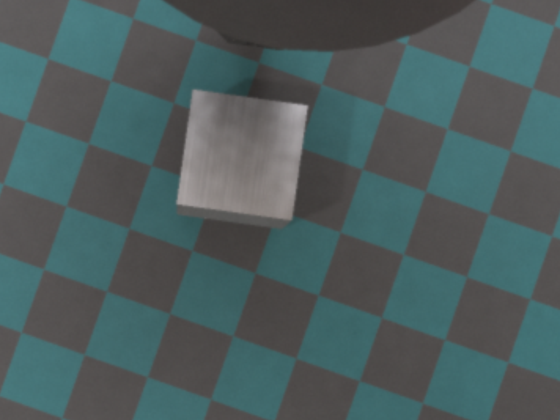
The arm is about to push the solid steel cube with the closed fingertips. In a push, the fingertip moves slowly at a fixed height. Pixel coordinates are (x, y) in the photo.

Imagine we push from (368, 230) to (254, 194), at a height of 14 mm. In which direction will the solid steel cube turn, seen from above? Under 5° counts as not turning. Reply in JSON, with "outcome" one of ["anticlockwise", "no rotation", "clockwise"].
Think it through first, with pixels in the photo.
In the photo, it goes mostly left.
The center of mass is at (239, 162).
The push's line passes below the center of mass.
Pushing left, below the center of mass, turns it clockwise.
Answer: {"outcome": "clockwise"}
